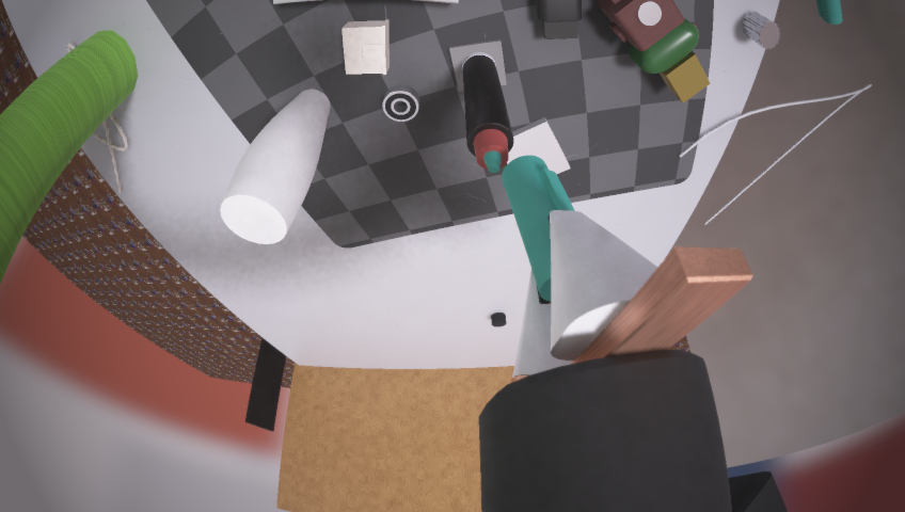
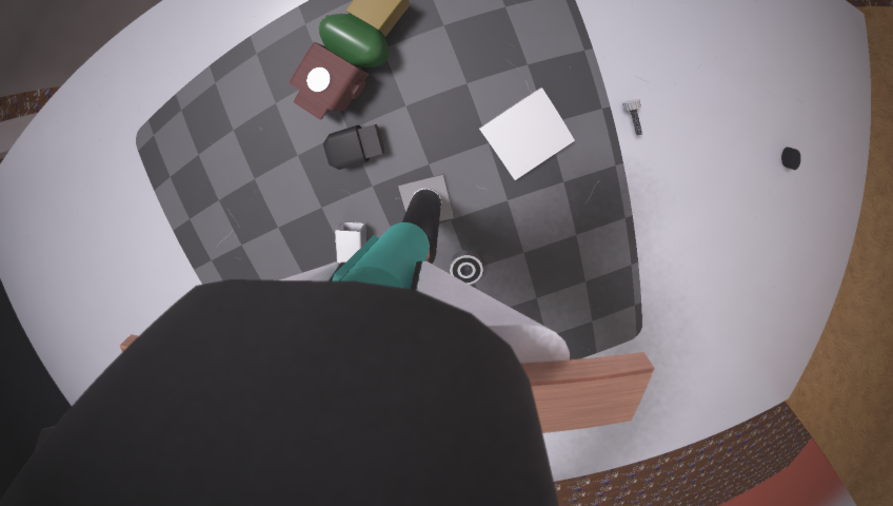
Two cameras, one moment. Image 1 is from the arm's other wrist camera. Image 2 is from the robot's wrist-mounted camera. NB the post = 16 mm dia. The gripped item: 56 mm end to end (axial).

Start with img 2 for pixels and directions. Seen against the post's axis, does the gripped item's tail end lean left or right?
Left
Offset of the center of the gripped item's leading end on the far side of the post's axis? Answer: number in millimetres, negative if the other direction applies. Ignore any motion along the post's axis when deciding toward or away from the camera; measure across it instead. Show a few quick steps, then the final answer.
Img 2: leading end at (405, 245), post at (409, 270)
Img 1: leading end at (524, 173), post at (494, 168)
Let g be the gap along the axis, d the offset away from img 2's camera, and s the offset to the right in img 2
s ≈ -4.3 mm
In img 2 it looks -9.4 mm out along the axis: 0.47 g + 0.88 d + 0.03 s = -9.4
In img 1 it looks 3.6 mm out along the axis: 0.64 g - 0.38 d + 0.66 s = 3.6
Solving: g = 2.9 mm, d = -12.1 mm
=> -12.1
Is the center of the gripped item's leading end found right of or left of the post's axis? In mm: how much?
Left, 4.3 mm
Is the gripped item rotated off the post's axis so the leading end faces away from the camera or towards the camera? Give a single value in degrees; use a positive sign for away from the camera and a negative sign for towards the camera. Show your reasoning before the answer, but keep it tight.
Leading end at (405, 245)
30 mm back along its center line: (391, 269)
If it were straight, that would be at (394, 280)
The difference has a component of 8.7 px towards the camera
At about 2.58 px/mm, that's 8.7 / 2.58 = 3.4 mm
Its tail end leans asin(3.4 / 30) = 7° that way, so its leading end points away from the camera
=> +7
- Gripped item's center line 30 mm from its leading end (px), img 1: (546, 225)
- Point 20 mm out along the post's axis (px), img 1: (498, 201)
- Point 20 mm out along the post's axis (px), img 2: (403, 293)
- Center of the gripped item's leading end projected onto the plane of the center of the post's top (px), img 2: (406, 243)
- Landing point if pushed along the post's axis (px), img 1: (523, 169)
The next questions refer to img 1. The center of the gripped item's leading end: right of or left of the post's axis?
Right
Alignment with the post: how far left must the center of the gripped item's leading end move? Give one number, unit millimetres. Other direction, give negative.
+12.4
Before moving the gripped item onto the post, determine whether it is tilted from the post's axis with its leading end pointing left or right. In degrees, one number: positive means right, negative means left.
-8
